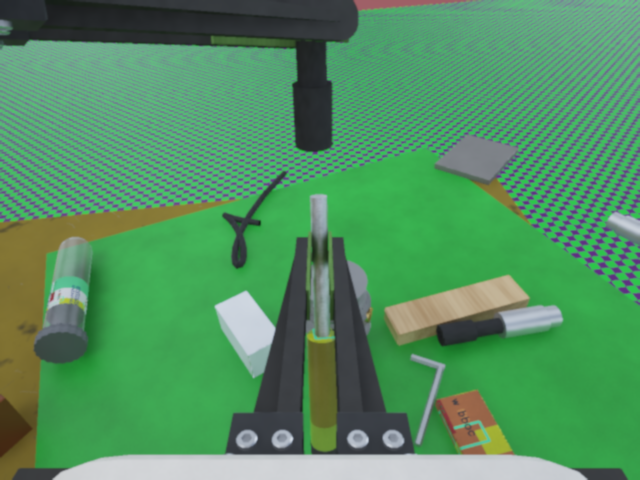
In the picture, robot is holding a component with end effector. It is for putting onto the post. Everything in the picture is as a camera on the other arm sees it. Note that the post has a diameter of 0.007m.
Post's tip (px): (318, 196)
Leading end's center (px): (314, 145)
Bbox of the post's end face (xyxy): [310, 194, 327, 198]
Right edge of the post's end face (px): (327, 196)
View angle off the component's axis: 70°
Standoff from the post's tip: 20.4 mm
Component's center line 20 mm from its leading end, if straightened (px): (312, 93)
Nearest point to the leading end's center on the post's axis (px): (317, 145)
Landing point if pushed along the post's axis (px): (315, 195)
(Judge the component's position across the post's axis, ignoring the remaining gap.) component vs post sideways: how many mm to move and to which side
1.2 mm, right
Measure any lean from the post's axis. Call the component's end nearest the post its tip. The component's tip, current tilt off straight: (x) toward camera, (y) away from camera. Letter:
y
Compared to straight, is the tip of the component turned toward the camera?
No
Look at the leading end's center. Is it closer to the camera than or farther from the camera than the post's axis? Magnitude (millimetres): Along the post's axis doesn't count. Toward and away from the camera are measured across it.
1.6 mm farther
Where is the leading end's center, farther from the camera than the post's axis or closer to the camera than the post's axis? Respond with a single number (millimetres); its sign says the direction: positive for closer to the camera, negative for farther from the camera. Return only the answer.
-1.6
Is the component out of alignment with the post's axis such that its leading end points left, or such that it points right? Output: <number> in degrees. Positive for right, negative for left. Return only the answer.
0
